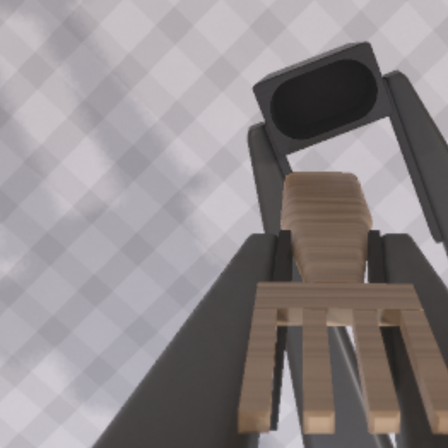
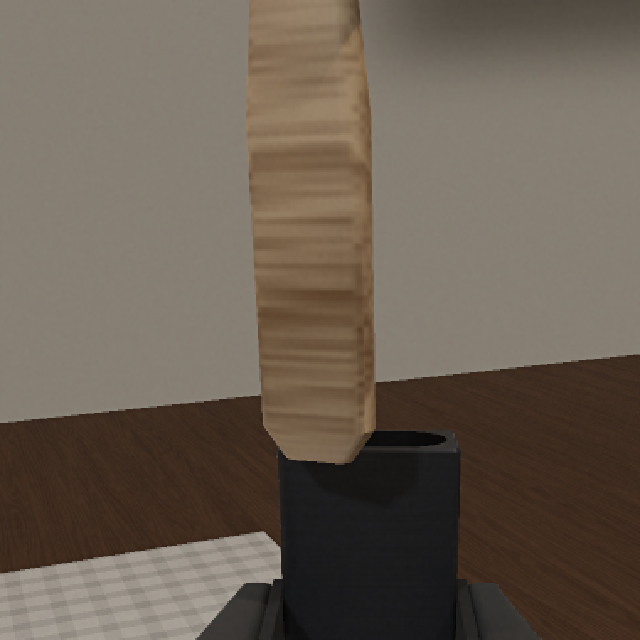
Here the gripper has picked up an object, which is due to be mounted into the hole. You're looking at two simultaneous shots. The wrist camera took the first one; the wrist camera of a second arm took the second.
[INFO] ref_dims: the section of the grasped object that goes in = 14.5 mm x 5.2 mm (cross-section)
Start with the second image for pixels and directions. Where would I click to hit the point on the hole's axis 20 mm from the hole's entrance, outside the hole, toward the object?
(369, 285)

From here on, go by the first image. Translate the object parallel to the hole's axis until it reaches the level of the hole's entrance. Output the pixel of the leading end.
(321, 181)

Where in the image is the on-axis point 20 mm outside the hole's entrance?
(326, 105)

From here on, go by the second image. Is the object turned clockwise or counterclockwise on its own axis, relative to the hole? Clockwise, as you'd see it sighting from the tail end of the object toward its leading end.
Clockwise

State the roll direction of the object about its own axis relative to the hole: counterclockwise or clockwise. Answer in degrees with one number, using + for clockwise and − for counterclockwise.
22

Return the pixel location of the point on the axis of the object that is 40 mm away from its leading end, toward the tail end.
(306, 92)

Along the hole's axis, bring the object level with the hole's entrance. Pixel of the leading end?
(319, 460)

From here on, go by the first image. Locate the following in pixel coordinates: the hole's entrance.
(323, 99)

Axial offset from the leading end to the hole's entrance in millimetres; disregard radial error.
0.2 mm

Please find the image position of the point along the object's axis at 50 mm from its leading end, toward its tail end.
(329, 242)

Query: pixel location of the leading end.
(321, 181)

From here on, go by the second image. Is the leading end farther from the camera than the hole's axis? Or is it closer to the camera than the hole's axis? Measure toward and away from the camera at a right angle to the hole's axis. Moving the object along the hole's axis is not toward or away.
Closer

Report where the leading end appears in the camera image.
(319, 458)

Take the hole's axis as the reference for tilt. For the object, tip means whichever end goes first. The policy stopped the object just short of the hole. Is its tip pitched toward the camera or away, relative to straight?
Its tip is pitched away from the camera.

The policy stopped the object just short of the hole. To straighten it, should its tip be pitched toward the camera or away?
Its tip should be pitched toward the camera.

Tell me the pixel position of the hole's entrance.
(369, 438)

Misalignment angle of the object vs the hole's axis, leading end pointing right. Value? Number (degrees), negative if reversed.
1
